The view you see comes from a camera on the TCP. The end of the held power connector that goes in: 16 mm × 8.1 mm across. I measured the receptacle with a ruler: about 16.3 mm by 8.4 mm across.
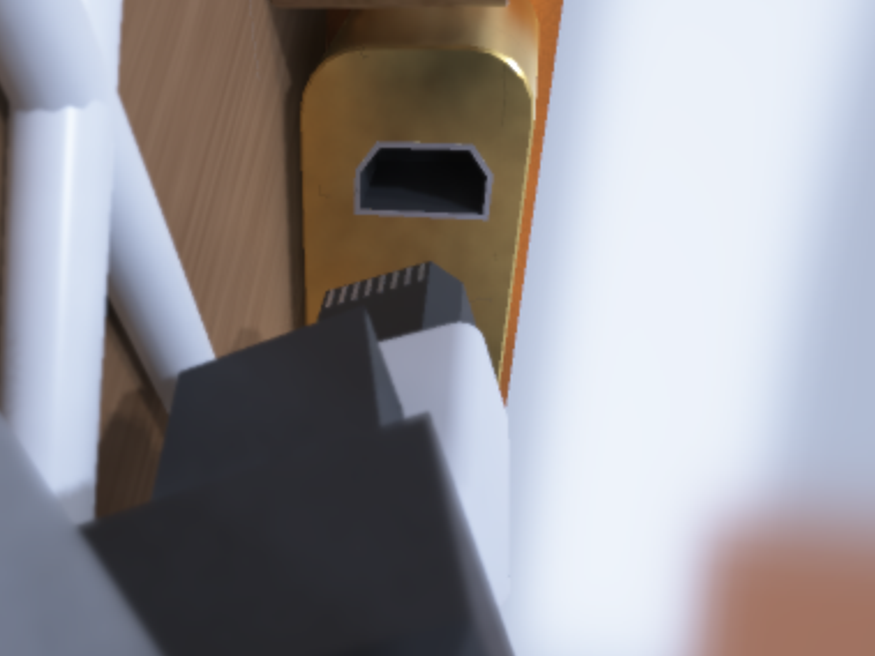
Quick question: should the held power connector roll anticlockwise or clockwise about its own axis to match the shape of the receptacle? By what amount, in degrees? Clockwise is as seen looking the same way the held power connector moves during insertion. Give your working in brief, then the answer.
Across its leading end, its midline runs from (318, 328) to (465, 288)
Matched to the receptacle, that would run from (313, 305) to (467, 312)
So it's rolled about 20° anticlockwise
=> Clockwise, 20 degrees
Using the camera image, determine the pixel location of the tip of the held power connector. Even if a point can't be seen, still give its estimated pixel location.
(389, 309)
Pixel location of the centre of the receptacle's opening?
(422, 180)
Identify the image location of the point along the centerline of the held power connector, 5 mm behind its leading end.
(385, 333)
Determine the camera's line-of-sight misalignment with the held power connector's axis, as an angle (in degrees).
29 degrees
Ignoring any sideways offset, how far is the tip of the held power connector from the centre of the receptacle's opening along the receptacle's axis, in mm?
33.8 mm
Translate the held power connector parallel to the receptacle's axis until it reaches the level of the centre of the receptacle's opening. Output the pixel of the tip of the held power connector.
(423, 180)
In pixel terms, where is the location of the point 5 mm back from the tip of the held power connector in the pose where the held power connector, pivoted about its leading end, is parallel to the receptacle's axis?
(382, 333)
